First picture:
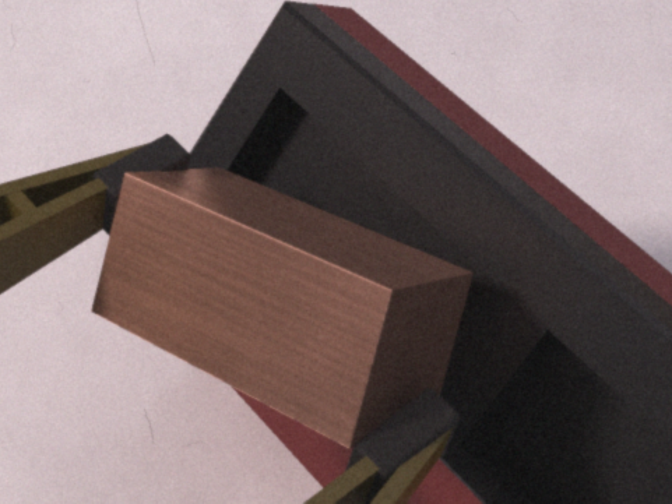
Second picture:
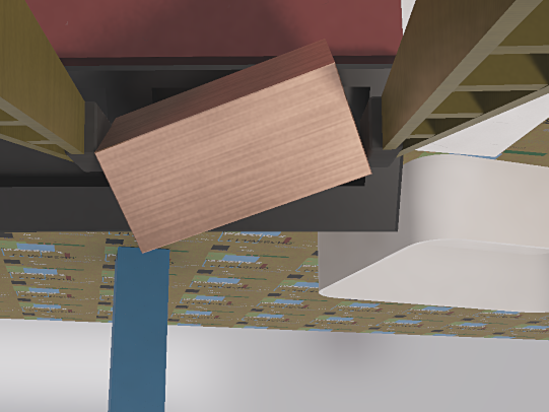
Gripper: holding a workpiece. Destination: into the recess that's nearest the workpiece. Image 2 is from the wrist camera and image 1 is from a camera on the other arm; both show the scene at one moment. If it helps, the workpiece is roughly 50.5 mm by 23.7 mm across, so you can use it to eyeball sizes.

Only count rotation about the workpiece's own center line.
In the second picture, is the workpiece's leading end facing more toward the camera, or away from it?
away

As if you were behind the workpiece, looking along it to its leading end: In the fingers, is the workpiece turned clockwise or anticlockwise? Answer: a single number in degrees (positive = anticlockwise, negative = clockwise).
20

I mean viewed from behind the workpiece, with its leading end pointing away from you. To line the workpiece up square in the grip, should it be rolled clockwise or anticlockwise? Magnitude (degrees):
20° clockwise

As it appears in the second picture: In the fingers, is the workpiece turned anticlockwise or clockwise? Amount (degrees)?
20° anticlockwise

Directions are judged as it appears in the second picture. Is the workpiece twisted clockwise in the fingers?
no
